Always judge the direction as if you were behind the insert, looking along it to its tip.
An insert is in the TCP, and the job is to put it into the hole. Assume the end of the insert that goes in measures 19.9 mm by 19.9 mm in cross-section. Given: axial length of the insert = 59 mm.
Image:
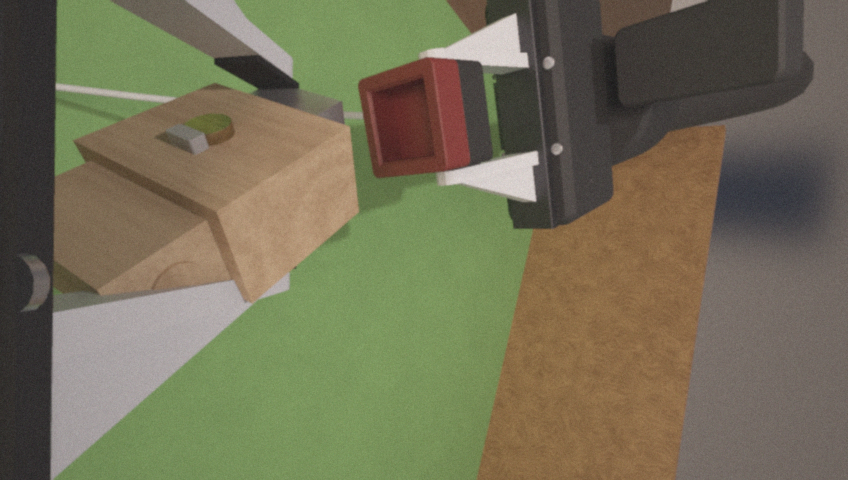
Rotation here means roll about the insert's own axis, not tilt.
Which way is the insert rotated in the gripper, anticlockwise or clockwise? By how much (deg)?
24° clockwise
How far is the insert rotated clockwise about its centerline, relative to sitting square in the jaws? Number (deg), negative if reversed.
24
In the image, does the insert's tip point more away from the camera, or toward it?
away
